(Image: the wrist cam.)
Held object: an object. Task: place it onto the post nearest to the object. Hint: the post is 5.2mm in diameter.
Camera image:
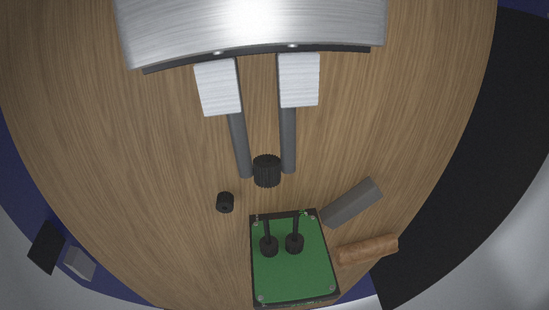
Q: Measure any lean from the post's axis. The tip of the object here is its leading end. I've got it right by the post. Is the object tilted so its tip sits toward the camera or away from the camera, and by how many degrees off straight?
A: Tip toward the camera, 6°

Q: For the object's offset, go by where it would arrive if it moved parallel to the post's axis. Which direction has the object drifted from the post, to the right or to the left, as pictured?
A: It has drifted to the right.

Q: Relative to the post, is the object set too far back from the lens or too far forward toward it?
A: Too far back from the lens, 3.6 mm.

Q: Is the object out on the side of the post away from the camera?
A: Yes
